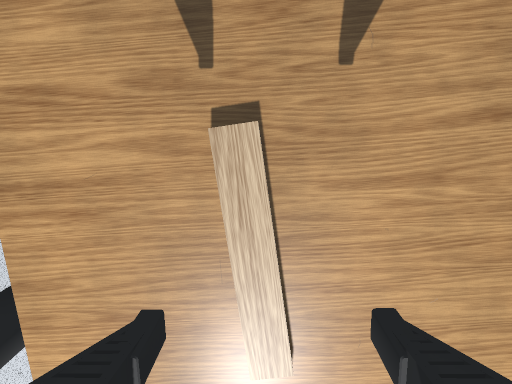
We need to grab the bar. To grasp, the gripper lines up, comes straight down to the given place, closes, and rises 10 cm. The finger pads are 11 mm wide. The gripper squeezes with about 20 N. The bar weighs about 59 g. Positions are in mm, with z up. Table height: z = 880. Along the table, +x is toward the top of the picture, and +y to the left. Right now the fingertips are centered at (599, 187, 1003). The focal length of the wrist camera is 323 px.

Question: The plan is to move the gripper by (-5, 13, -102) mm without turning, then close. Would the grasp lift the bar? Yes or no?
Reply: No
